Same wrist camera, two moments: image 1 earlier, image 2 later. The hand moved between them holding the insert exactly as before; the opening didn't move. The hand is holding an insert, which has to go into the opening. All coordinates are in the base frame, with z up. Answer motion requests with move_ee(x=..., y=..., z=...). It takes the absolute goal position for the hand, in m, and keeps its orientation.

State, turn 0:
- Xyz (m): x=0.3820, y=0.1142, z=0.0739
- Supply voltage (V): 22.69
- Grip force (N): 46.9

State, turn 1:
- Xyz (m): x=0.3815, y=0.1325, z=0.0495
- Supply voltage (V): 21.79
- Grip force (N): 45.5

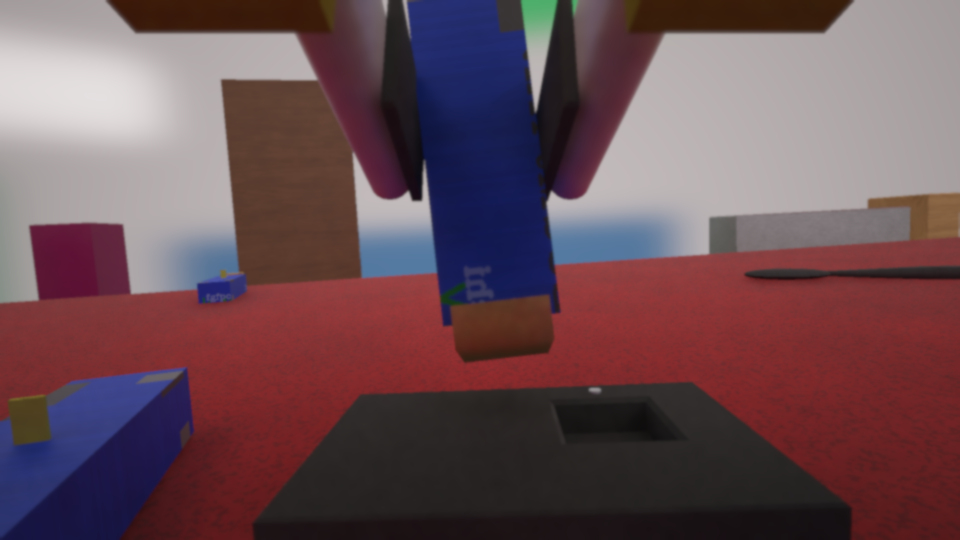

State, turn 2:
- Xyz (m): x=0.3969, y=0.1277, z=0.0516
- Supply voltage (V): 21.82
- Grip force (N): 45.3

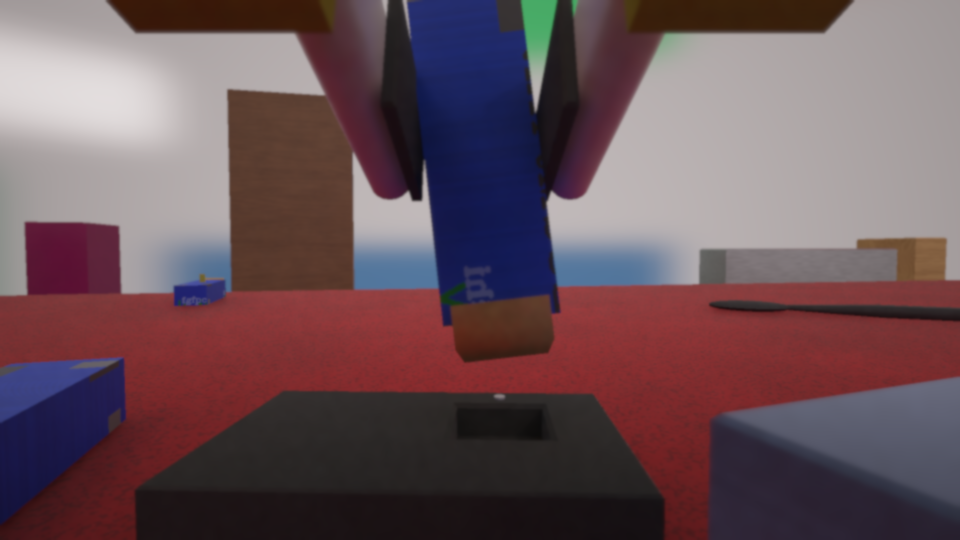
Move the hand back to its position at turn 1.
move_ee(x=0.3815, y=0.1325, z=0.0495)
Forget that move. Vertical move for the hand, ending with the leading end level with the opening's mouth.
move_ee(x=0.3969, y=0.1277, z=0.0410)
